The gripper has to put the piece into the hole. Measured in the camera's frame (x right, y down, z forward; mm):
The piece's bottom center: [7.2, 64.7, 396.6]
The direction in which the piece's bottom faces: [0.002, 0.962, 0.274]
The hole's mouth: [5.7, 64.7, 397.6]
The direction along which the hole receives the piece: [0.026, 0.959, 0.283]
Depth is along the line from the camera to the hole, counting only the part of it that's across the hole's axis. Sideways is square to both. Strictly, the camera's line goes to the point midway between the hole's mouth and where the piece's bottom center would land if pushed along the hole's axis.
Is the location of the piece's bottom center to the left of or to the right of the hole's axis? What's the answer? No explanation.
Right

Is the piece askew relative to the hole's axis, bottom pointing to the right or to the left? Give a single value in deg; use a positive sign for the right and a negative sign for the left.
-1

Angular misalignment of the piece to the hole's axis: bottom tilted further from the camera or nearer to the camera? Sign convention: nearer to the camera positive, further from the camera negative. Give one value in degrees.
1

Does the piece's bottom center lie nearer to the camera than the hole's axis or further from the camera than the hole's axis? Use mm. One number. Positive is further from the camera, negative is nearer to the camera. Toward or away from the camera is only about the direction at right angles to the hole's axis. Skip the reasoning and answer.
-1.0
